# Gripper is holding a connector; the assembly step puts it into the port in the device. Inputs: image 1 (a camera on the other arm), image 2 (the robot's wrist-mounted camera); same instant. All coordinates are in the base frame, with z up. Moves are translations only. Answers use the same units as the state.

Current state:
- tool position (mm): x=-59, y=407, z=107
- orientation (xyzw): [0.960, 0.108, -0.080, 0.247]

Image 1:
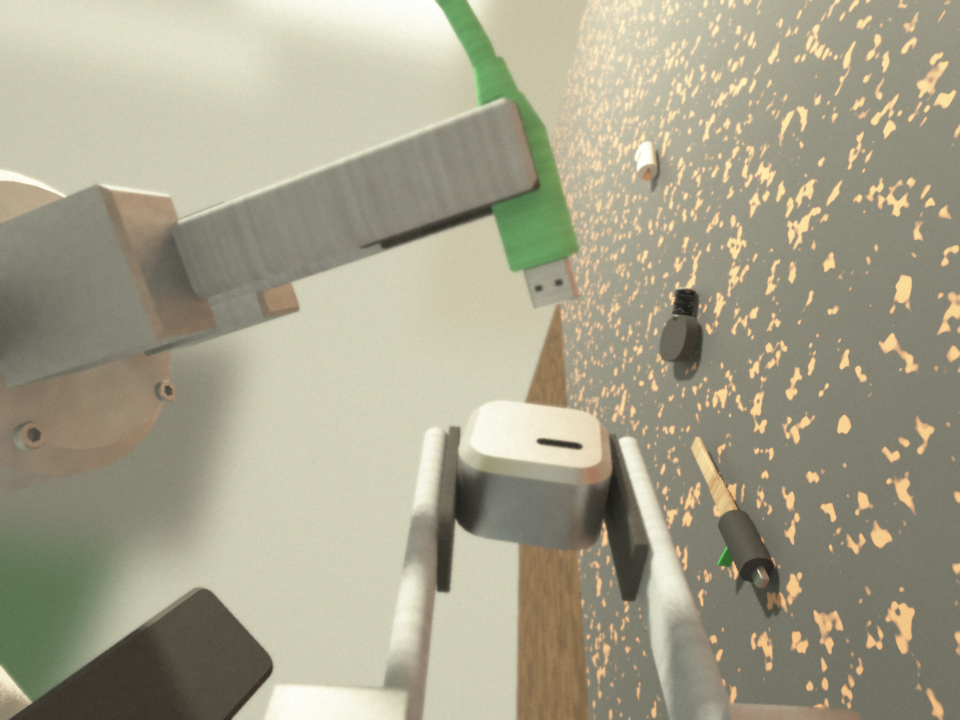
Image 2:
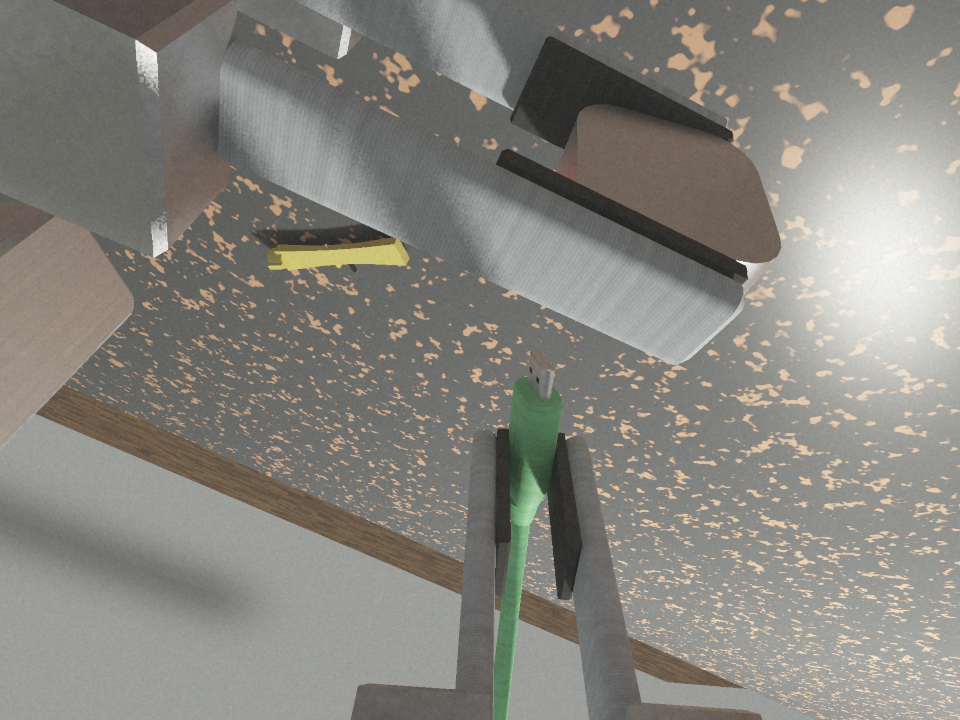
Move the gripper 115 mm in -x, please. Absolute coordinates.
x=-174, y=407, z=107
